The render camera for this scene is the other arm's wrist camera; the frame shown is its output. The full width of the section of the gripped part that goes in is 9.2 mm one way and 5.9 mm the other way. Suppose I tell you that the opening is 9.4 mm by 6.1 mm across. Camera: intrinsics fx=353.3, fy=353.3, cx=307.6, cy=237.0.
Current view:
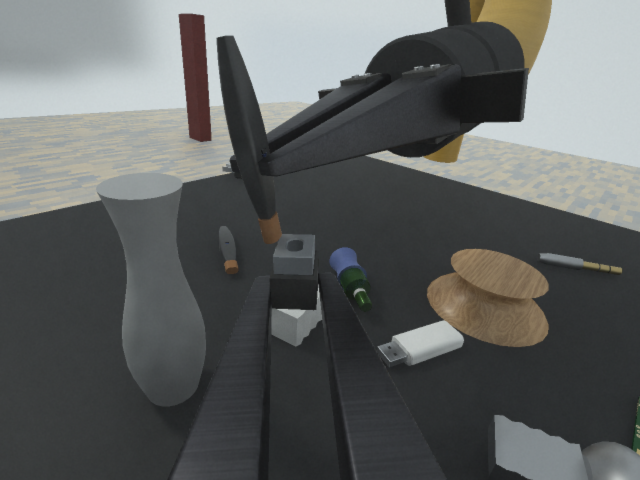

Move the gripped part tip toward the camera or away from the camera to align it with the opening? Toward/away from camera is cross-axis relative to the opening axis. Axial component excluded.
toward
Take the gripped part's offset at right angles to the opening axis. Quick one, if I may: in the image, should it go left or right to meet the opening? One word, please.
right
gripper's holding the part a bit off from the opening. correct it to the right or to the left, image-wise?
to the right
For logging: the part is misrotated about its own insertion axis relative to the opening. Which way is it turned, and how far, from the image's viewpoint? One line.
clockwise 15 degrees
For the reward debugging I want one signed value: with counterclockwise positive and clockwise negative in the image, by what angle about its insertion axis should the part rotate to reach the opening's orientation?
15°
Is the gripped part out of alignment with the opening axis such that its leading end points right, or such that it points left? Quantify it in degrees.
right, 9°
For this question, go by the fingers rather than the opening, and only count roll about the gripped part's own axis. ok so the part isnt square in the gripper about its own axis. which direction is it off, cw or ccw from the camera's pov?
ccw
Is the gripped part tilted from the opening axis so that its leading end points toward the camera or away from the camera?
toward
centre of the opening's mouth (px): [295, 244]
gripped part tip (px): [273, 238]
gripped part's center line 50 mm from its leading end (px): [241, 105]
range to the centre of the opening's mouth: 13.6 cm
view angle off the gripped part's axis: 64°
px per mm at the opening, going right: 2.6
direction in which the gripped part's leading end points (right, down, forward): [0.17, 0.88, 0.45]
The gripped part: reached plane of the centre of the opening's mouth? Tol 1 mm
yes
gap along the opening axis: 1 mm
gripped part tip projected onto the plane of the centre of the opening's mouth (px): [273, 239]
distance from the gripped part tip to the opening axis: 10 mm
